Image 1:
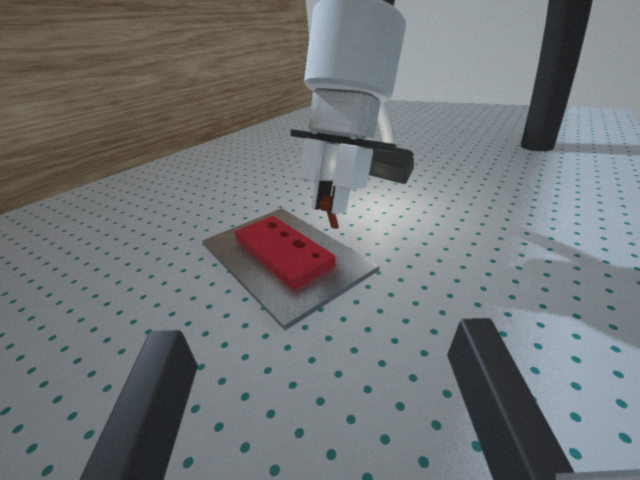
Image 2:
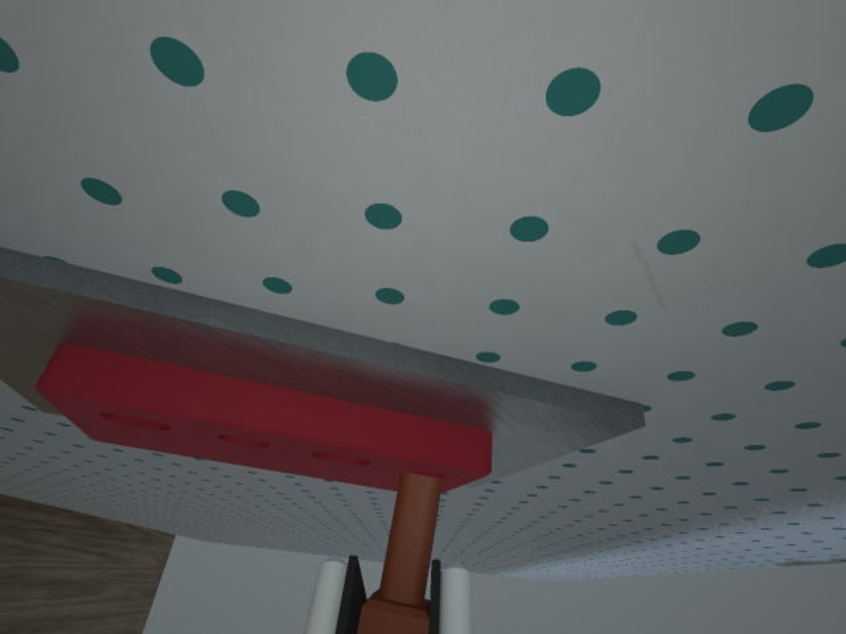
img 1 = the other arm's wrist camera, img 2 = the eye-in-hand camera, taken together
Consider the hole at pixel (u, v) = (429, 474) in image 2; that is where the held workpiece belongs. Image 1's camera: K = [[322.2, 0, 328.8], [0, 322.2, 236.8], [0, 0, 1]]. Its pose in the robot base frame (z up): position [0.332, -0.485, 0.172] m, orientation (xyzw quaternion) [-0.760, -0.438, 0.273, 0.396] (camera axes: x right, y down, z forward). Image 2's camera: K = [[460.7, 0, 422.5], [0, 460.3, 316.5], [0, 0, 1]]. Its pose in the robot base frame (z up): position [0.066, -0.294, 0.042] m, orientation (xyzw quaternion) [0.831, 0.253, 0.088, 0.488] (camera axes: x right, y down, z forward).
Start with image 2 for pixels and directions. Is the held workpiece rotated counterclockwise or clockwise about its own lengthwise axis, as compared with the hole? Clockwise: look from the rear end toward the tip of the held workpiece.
counterclockwise
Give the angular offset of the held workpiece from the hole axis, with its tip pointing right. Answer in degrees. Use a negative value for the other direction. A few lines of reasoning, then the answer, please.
Tip at (421, 475)
20 mm back along its center line: (401, 595)
If it were straight, that would be at (409, 599)
The difference has a component of 8.8 px left
At about 5.88 px/mm, that's 8.8 / 5.88 = 1.5 mm
Its rear end leans asin(1.5 / 20) = 4° that way, so its tip points right
So: 4
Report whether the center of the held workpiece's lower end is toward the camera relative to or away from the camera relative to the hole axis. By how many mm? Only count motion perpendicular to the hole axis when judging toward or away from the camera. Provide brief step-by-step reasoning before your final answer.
Image 2: tip at (421, 475), hole at (429, 474)
Image 1: tip at (334, 227), hole at (315, 255)
Let g be the gap along the axis, d the offset away from image 2's camera, and s the offset to the right in image 2
s ≈ -1.6 mm
In image 2 it looks 0.4 mm out along the axis: 0.98 g + 0.21 d = 0.4
In image 1 it looks 23.0 mm out along the axis: 0.81 g - 0.46 d - 0.36 s = 23.0
Solving: g = 7.9 mm, d = -34.9 mm
So: toward, 34.9 mm
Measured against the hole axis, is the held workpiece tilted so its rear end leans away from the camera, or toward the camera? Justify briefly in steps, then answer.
If it were straight, the held workpiece would be seen about 78° from end-on
It's seen about 88° from end-on
Its rear end leans 88 - 78 = 10° away from the camera, so its tip points toward the camera
So: away
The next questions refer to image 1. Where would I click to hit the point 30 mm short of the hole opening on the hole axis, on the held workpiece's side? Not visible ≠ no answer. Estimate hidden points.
(311, 224)
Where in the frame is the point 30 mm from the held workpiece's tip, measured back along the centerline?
(327, 199)
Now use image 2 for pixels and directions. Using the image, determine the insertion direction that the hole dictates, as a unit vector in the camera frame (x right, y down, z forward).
[0.10, -0.85, 0.51]
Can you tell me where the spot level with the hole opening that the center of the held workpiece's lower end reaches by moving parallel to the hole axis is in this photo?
(425, 435)
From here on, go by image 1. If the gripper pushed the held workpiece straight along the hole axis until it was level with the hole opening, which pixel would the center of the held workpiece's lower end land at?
(335, 234)
